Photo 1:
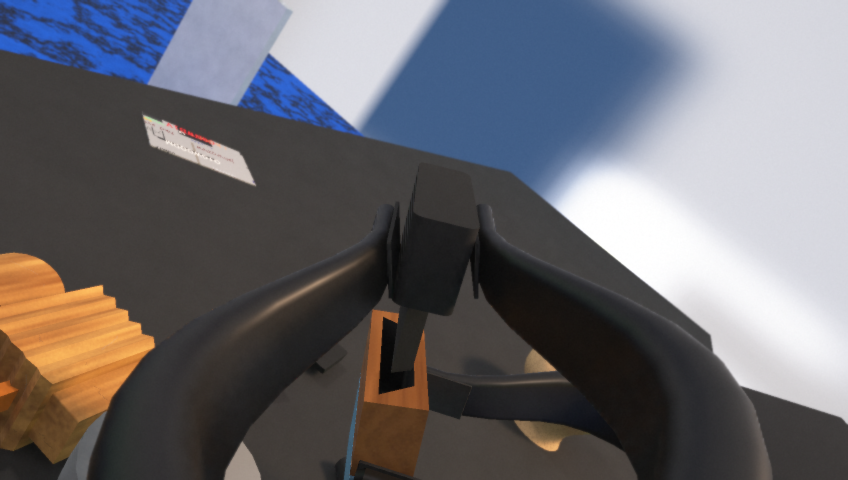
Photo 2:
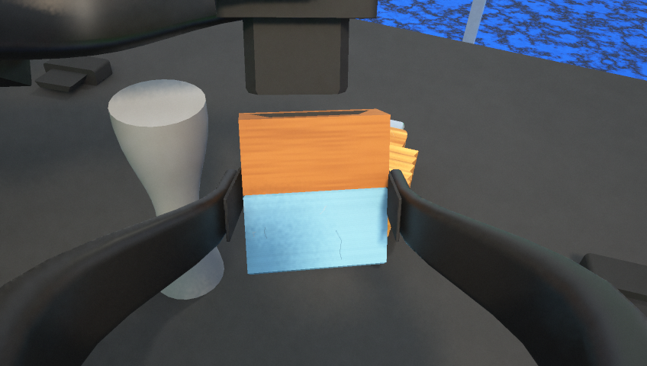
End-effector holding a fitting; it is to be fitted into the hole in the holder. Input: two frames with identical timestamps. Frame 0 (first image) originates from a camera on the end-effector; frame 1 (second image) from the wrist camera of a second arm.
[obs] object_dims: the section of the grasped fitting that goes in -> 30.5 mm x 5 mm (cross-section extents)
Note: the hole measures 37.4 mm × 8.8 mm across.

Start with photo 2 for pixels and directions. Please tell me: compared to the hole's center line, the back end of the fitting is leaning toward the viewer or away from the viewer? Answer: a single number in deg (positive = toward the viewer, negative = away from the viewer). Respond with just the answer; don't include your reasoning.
3
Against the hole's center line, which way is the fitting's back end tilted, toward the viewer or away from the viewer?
Toward
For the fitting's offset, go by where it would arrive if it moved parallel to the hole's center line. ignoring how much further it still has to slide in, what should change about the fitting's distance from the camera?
make it farther
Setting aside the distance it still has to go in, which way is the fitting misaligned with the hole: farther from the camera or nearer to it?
Nearer
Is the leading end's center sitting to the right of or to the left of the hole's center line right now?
Left
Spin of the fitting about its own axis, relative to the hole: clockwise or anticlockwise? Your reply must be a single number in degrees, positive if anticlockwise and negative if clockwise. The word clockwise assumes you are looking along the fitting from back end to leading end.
-3
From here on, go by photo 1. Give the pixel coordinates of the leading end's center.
(404, 343)
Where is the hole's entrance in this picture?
(397, 353)
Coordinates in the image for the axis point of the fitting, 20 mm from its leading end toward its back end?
(423, 273)
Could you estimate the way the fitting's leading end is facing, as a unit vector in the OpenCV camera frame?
[-0.24, 0.91, 0.35]
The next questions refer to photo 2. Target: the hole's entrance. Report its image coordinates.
(312, 113)
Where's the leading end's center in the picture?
(297, 93)
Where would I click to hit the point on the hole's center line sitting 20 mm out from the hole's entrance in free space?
(311, 44)
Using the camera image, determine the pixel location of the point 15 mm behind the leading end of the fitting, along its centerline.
(297, 40)
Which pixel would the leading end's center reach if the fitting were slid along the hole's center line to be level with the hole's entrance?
(298, 114)
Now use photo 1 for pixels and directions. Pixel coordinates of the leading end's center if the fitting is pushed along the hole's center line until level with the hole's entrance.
(399, 363)
